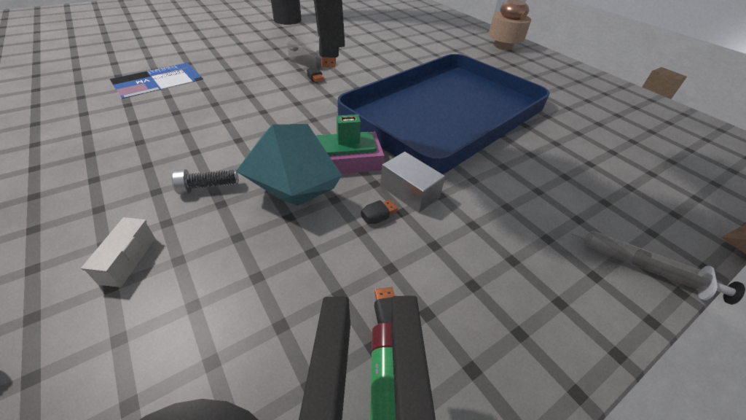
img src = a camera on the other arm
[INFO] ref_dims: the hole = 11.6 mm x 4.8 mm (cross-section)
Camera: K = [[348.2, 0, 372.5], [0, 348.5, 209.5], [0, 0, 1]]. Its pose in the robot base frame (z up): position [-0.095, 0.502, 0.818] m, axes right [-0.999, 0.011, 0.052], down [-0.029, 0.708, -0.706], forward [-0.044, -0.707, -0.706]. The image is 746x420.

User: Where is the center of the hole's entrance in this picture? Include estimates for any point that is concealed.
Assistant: [348, 118]
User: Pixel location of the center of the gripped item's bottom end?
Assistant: [328, 66]
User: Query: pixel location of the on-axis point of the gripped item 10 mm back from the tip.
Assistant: [328, 53]
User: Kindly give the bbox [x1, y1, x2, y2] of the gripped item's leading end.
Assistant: [321, 65, 335, 67]
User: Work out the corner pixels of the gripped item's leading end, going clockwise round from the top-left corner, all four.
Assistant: [321, 65], [334, 65], [335, 67], [322, 67]
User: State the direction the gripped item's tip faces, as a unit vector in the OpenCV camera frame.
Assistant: [-0.11, 0.77, 0.63]
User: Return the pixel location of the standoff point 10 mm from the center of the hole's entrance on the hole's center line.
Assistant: [348, 107]
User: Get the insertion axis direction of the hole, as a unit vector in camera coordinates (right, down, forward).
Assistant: [-0.05, 0.71, 0.71]
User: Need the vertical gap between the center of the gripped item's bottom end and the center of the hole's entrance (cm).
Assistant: 3.01
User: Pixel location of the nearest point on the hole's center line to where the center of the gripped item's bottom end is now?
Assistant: [348, 83]
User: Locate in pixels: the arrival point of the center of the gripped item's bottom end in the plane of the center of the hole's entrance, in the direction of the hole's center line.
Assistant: [329, 100]
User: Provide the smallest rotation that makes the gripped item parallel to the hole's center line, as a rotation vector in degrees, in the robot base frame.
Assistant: [-5, 3, 0]
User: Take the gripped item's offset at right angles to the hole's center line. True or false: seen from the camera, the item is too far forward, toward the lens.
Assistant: False
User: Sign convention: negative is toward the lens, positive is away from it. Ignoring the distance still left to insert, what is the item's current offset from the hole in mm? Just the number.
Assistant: 29.5
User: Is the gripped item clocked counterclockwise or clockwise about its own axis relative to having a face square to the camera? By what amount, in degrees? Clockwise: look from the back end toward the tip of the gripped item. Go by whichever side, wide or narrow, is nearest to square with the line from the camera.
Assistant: Can't tell exactly from this view: probably between 15° clockwise and 18° counterclockwise. I'd look again from closer, or from another side.
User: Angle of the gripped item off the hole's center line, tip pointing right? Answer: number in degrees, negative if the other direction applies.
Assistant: -4
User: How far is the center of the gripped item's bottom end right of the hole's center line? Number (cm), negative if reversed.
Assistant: -1.54
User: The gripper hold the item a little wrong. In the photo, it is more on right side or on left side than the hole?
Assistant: Left side
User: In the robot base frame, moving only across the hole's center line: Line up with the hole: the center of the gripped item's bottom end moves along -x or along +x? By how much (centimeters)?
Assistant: 1.74 cm -x
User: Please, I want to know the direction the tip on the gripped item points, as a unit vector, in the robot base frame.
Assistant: [0.06, 0.09, -0.99]
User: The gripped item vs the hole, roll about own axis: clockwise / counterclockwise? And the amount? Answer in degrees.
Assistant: Unclear from this view: probably between 7° clockwise and 27° counterclockwise. A closer look or another angle would help.
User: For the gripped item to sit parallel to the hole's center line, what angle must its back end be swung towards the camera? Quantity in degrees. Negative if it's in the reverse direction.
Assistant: 5
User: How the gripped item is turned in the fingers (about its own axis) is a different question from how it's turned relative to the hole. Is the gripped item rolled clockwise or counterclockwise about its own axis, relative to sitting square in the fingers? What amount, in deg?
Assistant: Unclear from this view: somewhere between 8° clockwise and 26° counterclockwise. I'd look again from closer, or from another side.
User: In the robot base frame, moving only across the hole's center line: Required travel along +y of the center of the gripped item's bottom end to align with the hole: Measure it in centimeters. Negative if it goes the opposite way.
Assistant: 2.84
